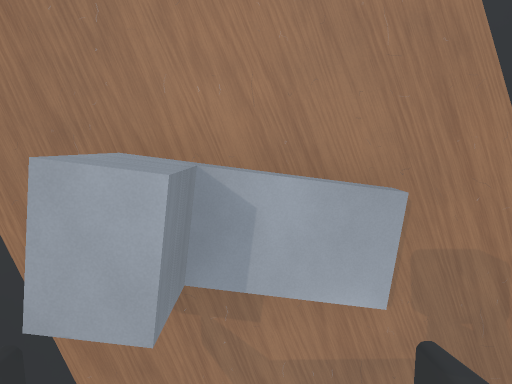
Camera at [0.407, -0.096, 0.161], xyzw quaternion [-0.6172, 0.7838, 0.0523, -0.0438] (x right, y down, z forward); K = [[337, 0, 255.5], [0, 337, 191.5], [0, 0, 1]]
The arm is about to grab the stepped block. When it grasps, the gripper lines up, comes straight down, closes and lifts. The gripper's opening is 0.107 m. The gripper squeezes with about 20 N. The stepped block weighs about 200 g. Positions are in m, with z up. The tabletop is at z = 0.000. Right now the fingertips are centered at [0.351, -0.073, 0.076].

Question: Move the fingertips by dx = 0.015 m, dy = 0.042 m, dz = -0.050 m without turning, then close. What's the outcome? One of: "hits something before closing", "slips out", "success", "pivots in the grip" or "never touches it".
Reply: success

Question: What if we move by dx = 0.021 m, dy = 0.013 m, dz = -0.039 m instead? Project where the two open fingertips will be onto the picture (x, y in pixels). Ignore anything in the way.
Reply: [43, 259] and [324, 256]

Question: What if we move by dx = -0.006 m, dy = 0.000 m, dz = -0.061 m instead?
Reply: [119, 293] and [354, 290]

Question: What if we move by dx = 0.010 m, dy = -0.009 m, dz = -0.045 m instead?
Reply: [114, 268] and [380, 265]
